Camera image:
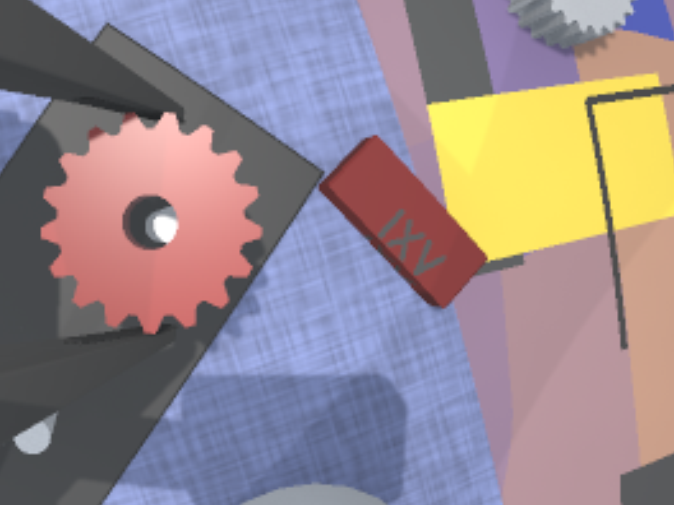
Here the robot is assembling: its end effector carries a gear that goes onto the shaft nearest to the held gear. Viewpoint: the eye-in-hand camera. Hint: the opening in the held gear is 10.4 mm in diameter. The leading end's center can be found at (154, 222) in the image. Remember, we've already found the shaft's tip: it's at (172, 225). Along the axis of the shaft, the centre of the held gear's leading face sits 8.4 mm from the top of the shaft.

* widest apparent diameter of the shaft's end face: 38 px
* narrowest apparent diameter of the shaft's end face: 37 px
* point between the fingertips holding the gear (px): (173, 224)
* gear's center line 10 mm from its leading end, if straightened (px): (157, 222)
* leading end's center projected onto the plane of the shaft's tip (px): (151, 223)
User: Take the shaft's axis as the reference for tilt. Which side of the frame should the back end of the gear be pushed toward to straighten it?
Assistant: Right
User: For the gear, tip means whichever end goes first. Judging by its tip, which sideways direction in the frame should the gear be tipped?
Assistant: Left
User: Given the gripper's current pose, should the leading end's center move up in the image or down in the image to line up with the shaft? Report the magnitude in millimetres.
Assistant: 0 mm
